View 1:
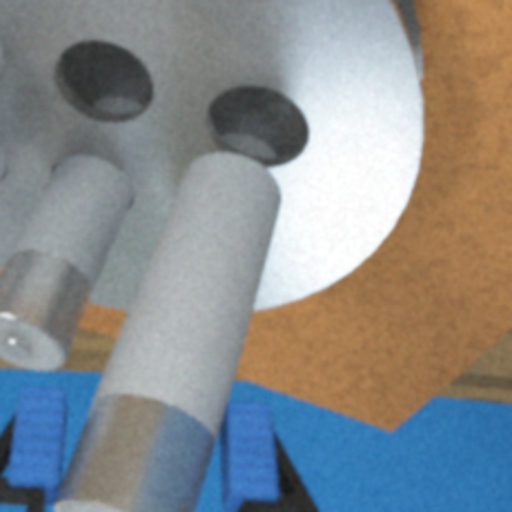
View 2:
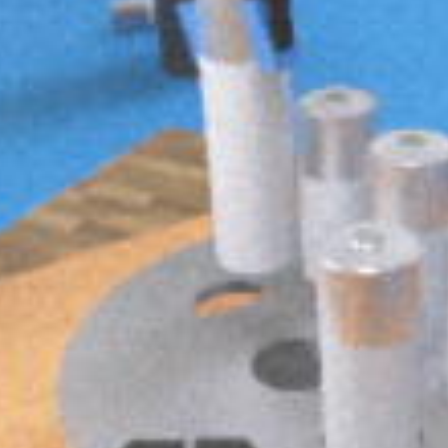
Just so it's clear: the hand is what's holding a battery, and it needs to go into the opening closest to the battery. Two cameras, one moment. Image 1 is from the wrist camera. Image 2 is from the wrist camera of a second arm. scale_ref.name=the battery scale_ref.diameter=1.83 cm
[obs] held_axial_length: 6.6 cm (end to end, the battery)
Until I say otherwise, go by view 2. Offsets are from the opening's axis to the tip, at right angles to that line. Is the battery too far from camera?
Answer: Yes

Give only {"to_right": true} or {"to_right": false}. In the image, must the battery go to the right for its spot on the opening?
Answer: {"to_right": false}

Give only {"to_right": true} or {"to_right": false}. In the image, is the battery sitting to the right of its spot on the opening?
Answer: {"to_right": true}

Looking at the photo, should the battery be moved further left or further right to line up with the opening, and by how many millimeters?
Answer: Further left, 6.6 mm
